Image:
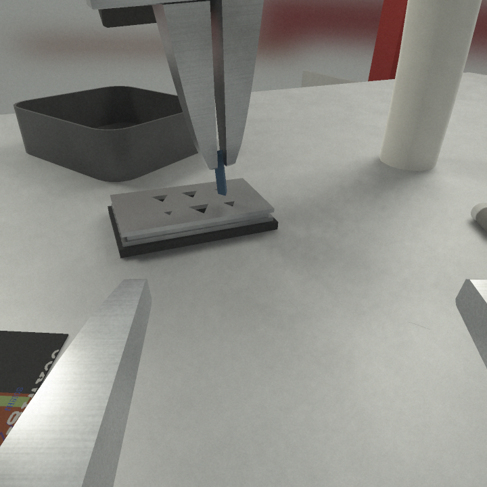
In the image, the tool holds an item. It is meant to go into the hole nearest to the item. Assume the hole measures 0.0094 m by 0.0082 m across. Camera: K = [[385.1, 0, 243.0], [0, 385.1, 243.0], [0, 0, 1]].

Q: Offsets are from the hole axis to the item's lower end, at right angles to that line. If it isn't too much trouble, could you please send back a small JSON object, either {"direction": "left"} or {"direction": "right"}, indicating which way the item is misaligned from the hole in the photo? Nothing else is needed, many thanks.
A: {"direction": "left"}

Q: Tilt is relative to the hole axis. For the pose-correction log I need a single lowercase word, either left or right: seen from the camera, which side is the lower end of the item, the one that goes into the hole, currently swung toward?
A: right

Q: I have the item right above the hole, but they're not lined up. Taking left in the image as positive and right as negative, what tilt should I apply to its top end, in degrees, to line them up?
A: -6°
